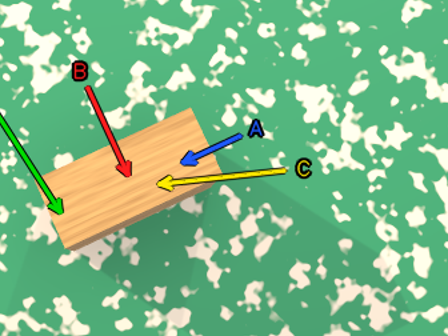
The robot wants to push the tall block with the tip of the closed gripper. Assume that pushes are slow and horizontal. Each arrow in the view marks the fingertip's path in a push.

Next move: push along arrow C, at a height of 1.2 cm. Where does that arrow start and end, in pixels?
From (284, 170) to (160, 184)

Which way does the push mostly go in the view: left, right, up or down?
left

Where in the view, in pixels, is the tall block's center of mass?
(128, 183)

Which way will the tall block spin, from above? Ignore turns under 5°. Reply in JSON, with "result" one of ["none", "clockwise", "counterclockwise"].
{"result": "none"}
